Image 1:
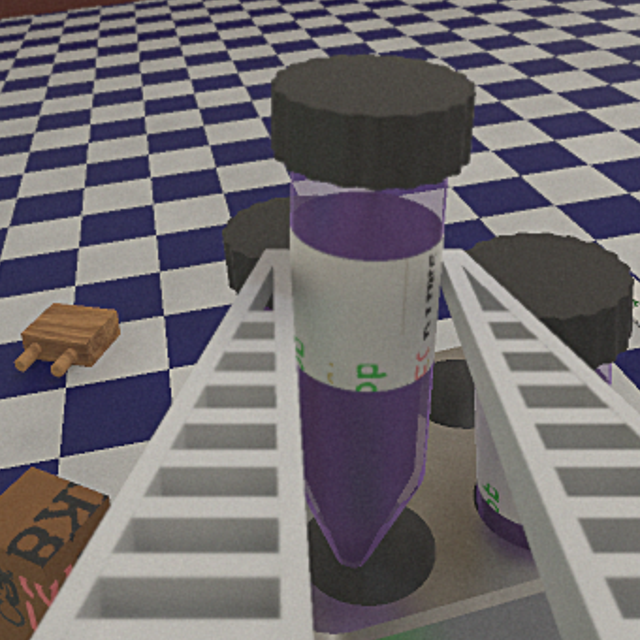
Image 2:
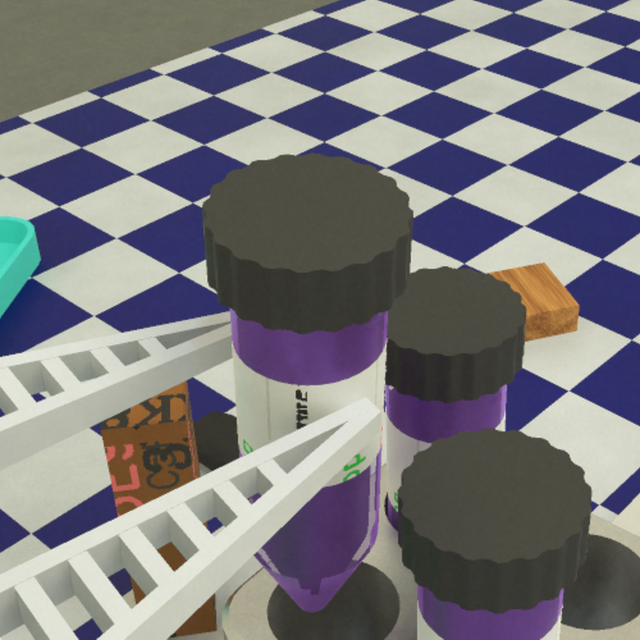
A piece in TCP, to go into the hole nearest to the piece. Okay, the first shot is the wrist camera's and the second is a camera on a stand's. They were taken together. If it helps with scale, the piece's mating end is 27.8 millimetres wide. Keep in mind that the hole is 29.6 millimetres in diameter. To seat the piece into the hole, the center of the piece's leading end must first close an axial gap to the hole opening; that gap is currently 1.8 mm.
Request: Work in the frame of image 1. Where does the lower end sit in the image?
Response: (351, 553)
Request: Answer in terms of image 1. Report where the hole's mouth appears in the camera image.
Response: (366, 547)
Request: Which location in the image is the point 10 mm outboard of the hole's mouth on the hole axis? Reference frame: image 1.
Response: (363, 510)
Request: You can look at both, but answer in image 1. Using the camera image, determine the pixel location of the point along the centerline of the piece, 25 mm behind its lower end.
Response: (355, 458)
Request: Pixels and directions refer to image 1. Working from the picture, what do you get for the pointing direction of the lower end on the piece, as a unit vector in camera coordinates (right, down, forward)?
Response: [0.00, 0.94, 0.34]
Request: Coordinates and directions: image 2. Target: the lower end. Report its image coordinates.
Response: (312, 599)
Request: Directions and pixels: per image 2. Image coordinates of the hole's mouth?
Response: (333, 606)
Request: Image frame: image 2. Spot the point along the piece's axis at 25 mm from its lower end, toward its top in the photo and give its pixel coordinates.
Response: (311, 525)
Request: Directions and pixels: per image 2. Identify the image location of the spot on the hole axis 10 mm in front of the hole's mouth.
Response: (331, 575)
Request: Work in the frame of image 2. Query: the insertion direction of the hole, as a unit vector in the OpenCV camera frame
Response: [-0.02, 0.82, 0.57]
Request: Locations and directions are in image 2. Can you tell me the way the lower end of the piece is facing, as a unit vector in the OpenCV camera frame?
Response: [-0.07, 0.77, 0.64]
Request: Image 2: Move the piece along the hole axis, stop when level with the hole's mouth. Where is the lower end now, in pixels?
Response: (313, 605)
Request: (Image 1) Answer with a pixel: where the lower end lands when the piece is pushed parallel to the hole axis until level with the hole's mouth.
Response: (352, 560)
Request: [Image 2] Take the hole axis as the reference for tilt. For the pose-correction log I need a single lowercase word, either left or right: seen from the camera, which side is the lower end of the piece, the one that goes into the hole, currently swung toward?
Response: left
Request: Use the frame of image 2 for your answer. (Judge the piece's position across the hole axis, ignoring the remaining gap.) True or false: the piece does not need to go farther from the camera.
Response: True
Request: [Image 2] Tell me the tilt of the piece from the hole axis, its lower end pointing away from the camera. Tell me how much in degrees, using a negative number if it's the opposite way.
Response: 5.4
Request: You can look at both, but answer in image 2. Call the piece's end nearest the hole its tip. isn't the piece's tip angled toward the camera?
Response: no
